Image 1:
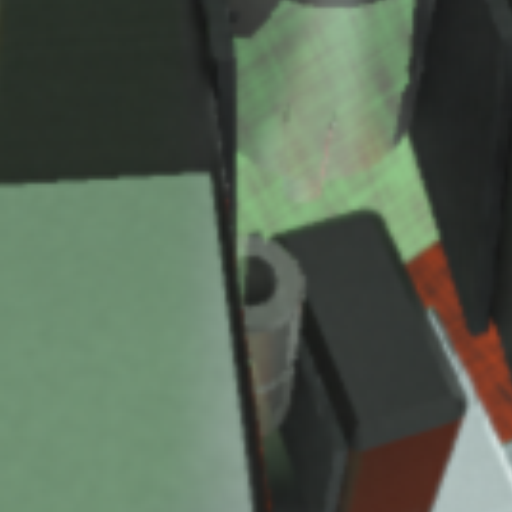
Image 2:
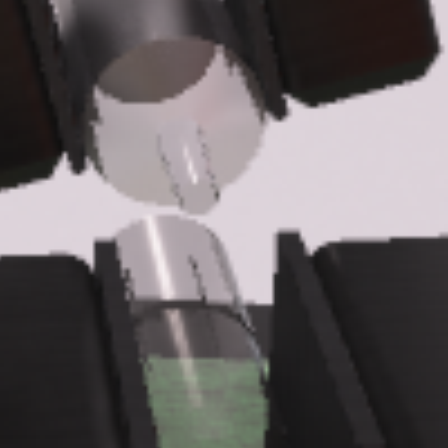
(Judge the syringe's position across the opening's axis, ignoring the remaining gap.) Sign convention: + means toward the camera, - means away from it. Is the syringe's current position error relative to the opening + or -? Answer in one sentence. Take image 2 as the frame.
The error is -.
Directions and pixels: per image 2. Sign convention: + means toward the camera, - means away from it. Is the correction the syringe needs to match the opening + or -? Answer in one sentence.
The correction is +.
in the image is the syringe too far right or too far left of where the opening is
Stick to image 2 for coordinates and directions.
too far right
